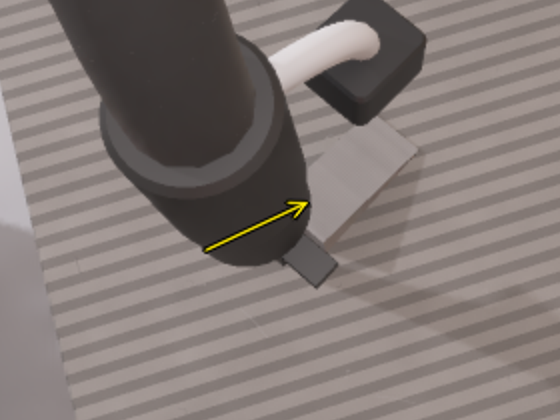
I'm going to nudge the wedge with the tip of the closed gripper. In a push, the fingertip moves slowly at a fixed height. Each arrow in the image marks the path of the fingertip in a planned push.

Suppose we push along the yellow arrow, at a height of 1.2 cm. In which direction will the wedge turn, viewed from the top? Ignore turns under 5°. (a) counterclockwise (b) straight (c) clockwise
b
